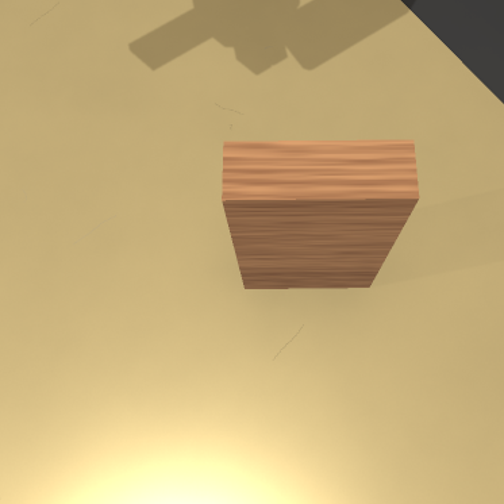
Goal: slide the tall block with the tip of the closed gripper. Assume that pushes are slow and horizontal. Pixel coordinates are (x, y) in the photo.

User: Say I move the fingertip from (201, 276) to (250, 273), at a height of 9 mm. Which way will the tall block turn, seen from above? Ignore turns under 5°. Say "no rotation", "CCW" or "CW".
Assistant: no rotation
